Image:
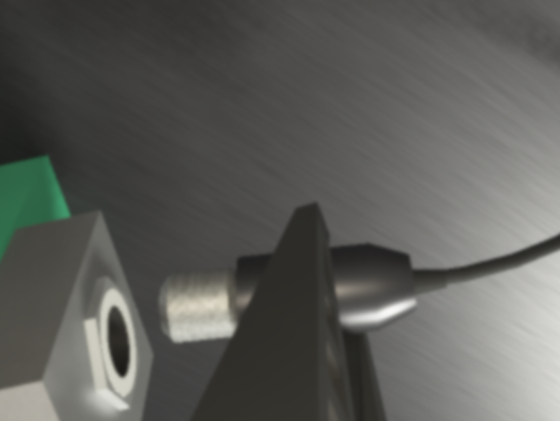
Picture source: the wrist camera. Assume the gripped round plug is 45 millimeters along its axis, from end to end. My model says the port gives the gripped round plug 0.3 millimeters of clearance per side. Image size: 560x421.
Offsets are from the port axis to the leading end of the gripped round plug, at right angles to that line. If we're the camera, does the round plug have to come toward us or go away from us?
toward us
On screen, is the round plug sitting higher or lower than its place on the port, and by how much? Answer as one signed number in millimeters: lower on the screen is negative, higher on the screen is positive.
+3.8 mm
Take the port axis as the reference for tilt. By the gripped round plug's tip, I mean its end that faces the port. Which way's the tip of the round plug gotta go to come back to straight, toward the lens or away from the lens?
Away
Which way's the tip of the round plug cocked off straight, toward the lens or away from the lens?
Toward
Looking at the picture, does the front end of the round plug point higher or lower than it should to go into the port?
higher
